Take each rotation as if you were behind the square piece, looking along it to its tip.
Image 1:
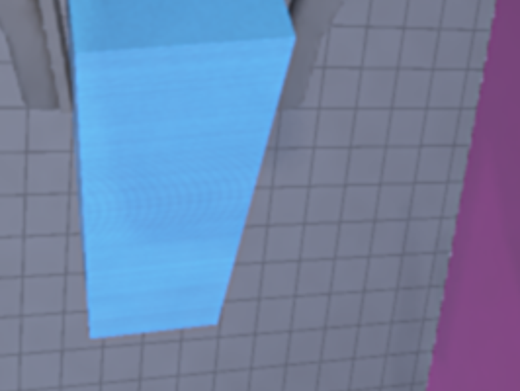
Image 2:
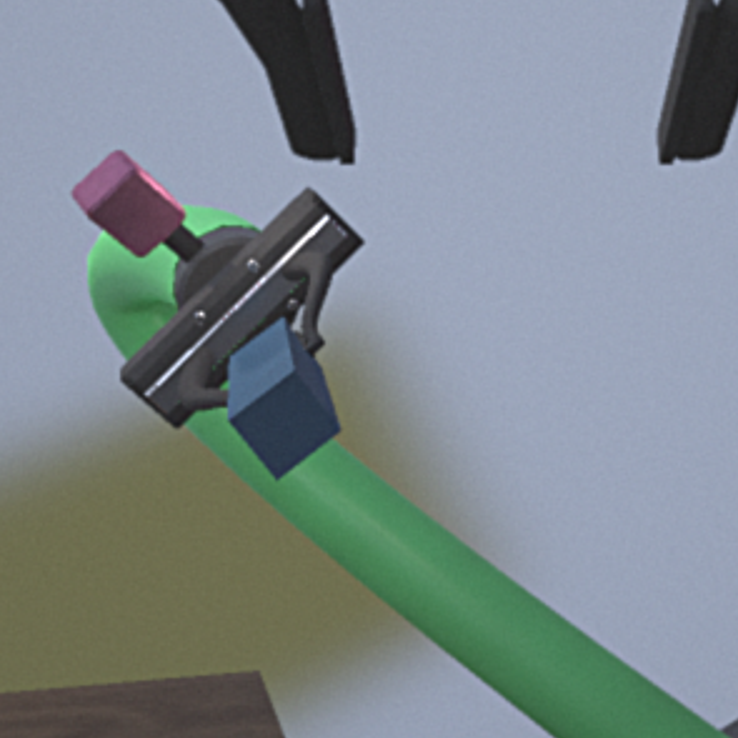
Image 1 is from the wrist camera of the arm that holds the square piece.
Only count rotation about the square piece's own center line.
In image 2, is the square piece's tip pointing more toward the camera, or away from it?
toward

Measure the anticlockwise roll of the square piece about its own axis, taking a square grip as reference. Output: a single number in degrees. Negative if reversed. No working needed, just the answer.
8

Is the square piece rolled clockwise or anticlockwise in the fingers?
anticlockwise

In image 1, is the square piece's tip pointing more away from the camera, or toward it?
away
